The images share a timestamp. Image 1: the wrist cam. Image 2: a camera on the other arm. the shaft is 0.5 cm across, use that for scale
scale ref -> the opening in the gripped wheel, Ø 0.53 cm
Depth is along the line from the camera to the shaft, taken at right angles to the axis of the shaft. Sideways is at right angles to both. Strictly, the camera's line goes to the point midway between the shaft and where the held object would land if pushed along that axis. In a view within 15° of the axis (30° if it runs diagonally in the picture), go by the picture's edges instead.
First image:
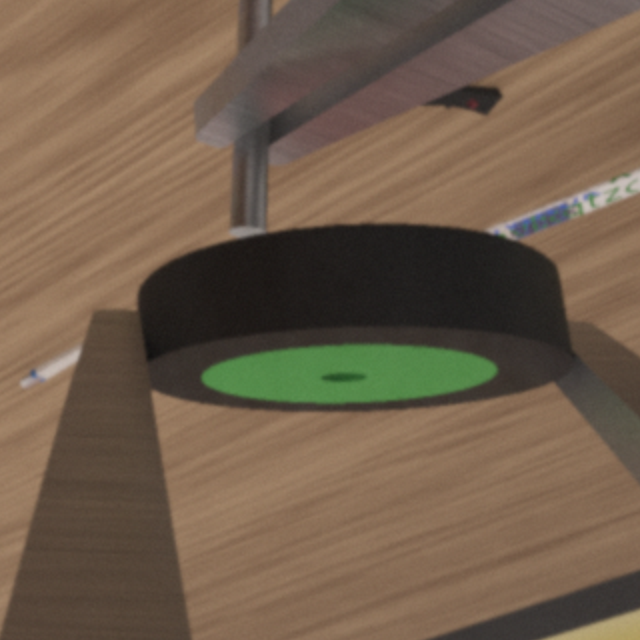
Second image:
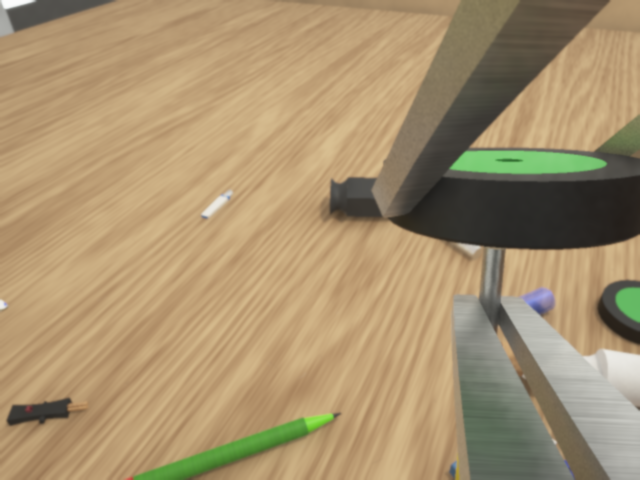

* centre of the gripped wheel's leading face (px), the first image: (336, 288)
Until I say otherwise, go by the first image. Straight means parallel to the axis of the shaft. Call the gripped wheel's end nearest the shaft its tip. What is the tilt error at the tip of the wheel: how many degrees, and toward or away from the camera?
2° away from the camera
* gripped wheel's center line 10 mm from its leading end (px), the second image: (508, 165)
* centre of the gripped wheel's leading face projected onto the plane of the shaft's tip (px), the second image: (500, 261)
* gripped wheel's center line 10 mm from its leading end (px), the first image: (343, 369)
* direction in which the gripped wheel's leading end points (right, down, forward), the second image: [0.03, 0.96, 0.28]
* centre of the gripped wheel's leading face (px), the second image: (504, 215)
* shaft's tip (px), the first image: (247, 232)
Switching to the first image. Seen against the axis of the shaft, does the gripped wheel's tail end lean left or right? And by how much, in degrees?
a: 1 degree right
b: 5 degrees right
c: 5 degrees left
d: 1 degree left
b
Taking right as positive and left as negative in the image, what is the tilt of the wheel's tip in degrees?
-5°
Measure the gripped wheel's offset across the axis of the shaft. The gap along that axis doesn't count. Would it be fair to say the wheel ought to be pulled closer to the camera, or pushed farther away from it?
pushed
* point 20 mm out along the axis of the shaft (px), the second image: (503, 159)
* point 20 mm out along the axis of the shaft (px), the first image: (242, 379)
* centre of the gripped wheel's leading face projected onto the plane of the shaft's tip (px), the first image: (336, 215)
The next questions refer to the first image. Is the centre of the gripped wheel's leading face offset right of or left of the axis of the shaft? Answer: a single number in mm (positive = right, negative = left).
11.1
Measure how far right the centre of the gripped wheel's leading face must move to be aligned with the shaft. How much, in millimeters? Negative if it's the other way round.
-11.1
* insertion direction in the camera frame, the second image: [-0.02, 0.98, 0.21]
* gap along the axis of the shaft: 9.6 mm
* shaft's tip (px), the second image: (494, 247)
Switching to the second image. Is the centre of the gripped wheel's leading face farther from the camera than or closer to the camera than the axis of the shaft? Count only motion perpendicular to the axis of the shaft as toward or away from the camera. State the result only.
closer
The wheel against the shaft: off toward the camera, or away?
toward the camera
